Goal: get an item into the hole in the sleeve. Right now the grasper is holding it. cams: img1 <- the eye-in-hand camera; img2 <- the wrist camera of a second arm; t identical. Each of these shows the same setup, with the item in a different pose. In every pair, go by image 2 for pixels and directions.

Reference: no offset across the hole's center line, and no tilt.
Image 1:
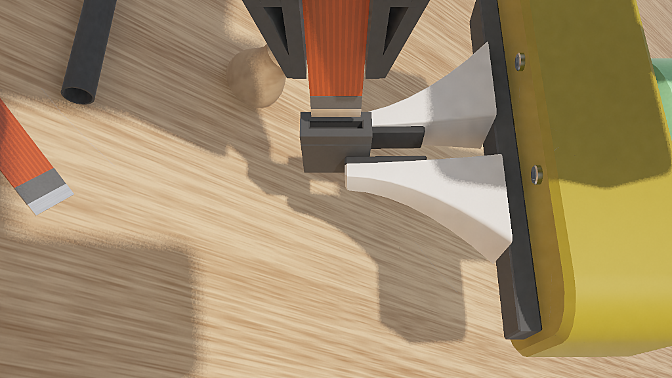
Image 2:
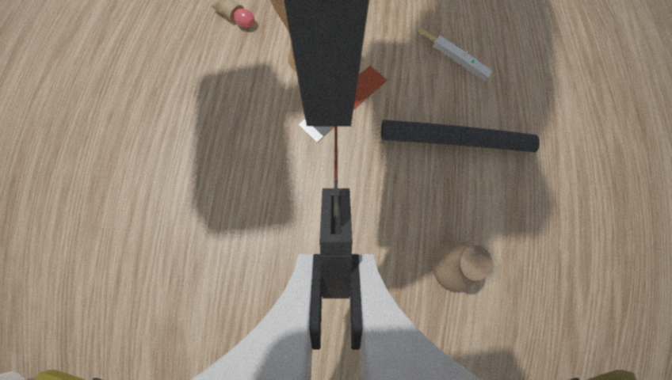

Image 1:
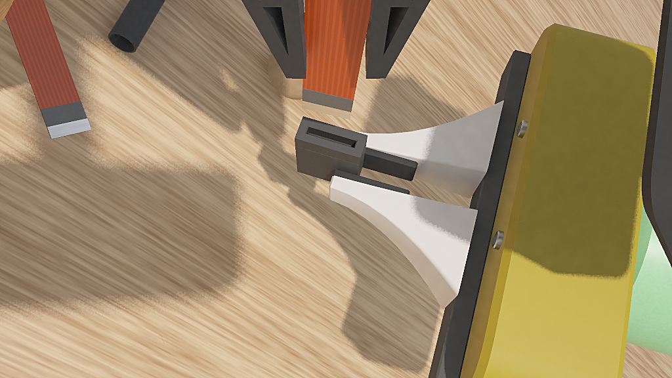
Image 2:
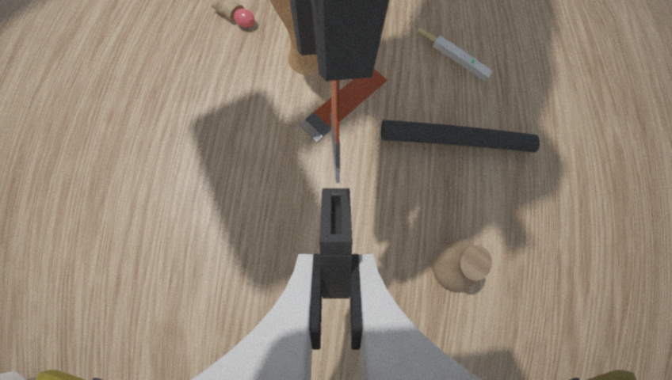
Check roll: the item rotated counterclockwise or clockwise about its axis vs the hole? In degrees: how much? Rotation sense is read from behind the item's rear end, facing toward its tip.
counterclockwise, 5°
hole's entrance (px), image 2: (335,212)
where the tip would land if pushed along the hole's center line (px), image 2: (335,208)

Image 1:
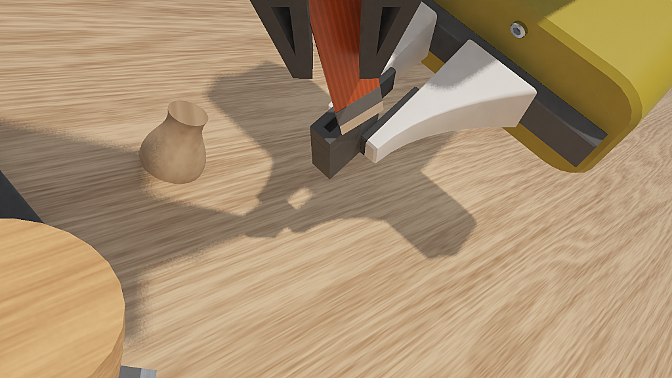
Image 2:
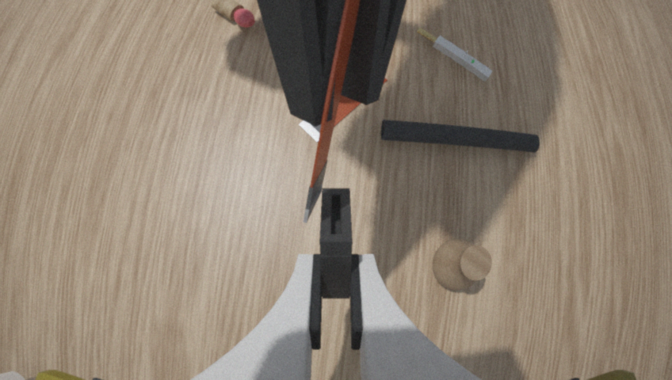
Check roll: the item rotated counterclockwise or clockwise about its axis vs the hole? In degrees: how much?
clockwise, 13°
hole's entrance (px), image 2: (335,212)
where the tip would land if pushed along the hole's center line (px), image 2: (312,213)

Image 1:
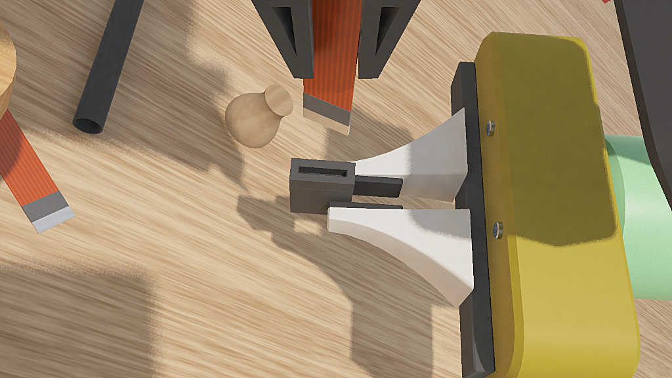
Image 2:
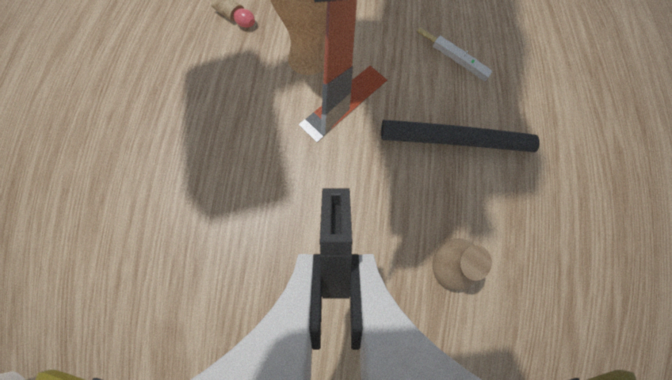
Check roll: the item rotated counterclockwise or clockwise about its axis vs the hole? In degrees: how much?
clockwise, 23°
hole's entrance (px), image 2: (335,212)
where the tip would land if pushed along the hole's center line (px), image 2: (336,212)

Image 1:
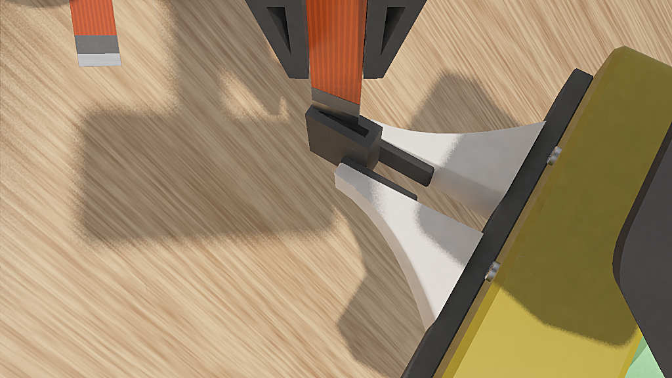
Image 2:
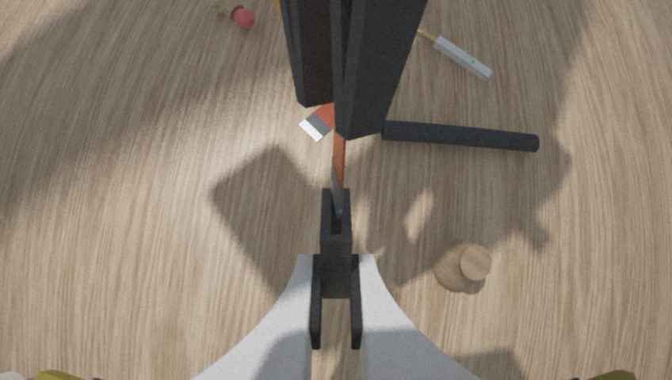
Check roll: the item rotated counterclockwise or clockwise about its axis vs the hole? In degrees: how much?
counterclockwise, 8°
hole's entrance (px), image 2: (335,212)
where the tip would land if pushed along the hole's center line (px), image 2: (335,206)

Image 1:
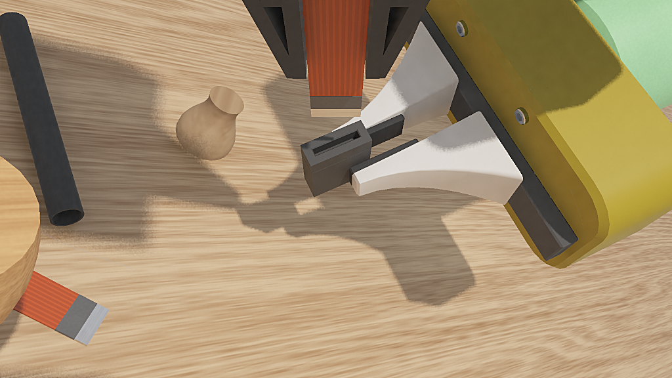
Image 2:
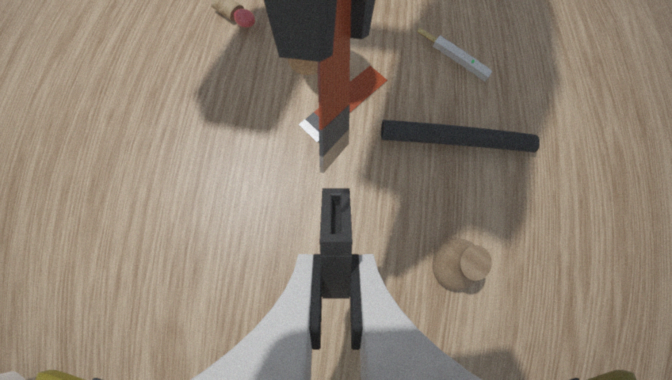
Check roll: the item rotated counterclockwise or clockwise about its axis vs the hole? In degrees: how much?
clockwise, 25°
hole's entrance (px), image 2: (335,212)
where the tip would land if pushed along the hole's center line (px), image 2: (335,212)
